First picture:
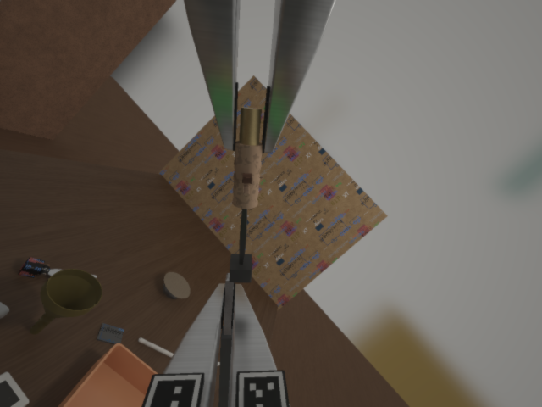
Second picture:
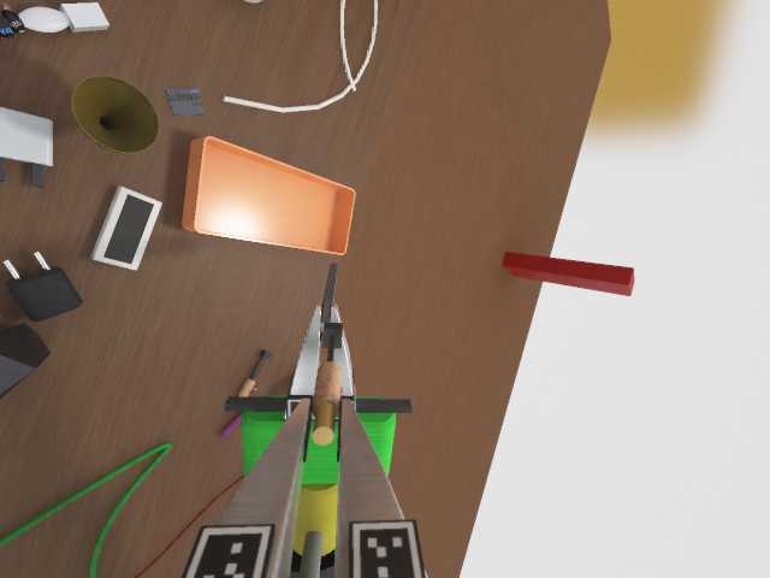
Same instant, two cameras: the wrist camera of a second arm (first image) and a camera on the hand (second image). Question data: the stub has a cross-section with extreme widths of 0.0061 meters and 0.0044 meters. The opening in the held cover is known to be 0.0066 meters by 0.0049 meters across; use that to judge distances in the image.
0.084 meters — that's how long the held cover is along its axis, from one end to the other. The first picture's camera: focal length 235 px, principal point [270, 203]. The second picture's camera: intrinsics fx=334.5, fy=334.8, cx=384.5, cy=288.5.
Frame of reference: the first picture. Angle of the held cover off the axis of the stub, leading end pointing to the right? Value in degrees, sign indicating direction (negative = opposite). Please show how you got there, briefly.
Leading end at [240, 274]
50 mm back along its center line: [246, 188]
If it were straight, that would be at [246, 187]
The difference has a component of 0.1 px to the left
At about 2.17 px/mm, that's 0.1 / 2.17 = 0.0 mm
Its tail end leans asin(0.0 / 50) = 0° that way
=> 0
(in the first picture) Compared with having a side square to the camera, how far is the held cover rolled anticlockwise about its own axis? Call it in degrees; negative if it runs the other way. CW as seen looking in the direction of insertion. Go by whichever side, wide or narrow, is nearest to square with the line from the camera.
1
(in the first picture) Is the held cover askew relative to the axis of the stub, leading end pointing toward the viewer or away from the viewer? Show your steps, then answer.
If it were straight, the held cover would be seen about 51° from end-on
It's seen about 49° from end-on
Its tail end leans 51 - 49 = 2° toward the viewer, so its leading end points away from the viewer
=> away
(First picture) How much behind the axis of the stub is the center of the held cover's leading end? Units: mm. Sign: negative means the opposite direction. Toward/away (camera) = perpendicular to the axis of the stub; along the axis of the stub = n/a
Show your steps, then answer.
The first picture: leading end at [240, 274], stub at [230, 275]
The second picture: leading end at [333, 331], stub at [324, 328]
Let g be the gap along the axis, d the offset away from the first picture's camera, and s the offset to the right in the first picture
s ≈ 5.5 mm
In the first picture it looks 0.8 mm out along the axis: 0.78 g + 0.63 d - 0.02 s = 0.8
In the second picture it looks 1.4 mm out along the axis: 0.43 g - 0.9 d - 0.1 s = 1.4
Solving: g = 2.1 mm, d = -1.2 mm
=> -1.2
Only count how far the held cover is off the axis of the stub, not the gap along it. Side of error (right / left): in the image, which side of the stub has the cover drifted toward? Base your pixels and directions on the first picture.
Right
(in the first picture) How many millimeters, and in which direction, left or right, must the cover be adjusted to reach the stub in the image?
5.5 mm, left
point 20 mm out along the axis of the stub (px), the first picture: [231, 244]
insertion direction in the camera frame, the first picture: [-0.10, 0.93, 0.37]
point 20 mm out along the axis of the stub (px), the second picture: [321, 343]
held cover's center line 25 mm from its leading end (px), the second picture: [331, 353]
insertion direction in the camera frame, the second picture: [-0.10, -0.31, 0.94]
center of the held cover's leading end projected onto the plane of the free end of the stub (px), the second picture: [333, 330]
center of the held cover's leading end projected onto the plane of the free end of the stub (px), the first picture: [240, 277]
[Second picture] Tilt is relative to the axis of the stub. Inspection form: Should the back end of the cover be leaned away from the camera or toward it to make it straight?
The back end should be leaned 3° toward the camera.
